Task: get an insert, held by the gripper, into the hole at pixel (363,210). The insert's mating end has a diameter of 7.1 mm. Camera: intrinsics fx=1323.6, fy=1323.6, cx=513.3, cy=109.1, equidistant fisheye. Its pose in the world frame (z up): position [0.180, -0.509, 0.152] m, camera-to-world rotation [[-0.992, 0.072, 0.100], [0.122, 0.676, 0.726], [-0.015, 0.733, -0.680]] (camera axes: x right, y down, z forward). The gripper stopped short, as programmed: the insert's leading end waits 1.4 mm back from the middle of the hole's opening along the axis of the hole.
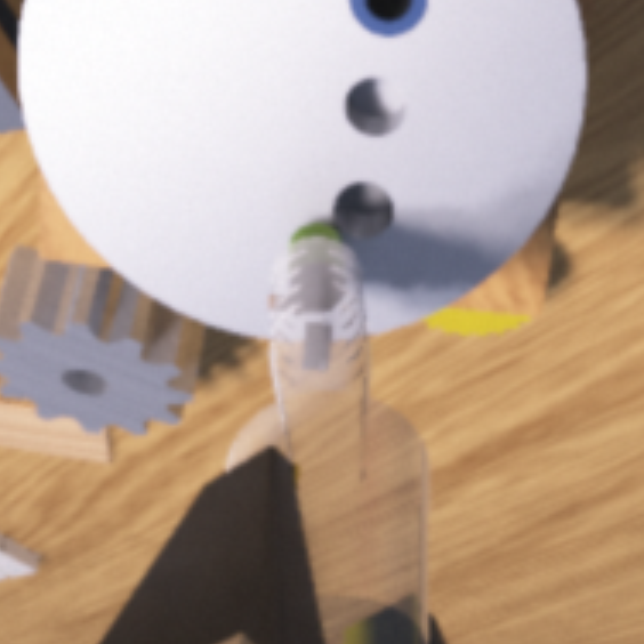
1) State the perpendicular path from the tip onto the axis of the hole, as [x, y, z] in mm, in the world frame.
[-6.8, -2.8, -2.6]
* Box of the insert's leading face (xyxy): [288, 221, 342, 269]
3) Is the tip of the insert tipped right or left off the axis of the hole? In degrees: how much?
Left, 6.0°
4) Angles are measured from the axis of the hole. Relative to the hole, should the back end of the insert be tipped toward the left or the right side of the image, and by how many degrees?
Toward the left side, 6.0 degrees
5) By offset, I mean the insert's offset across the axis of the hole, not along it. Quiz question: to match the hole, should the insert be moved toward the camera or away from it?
Toward it
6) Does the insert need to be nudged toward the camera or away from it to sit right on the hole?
Toward it
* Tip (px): (315, 245)
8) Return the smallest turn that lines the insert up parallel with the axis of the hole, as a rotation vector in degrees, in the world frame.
[5, 4, 3]
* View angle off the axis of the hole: 22.4°
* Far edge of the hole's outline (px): (359, 238)
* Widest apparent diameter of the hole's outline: 62 px
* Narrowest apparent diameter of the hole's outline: 57 px
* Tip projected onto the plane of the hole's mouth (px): (316, 241)
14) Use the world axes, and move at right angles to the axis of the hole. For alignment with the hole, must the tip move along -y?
Yes
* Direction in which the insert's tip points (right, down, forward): [-0.16, -0.37, 0.92]
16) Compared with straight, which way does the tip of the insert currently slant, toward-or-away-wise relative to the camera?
Toward the camera
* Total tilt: 6.7°
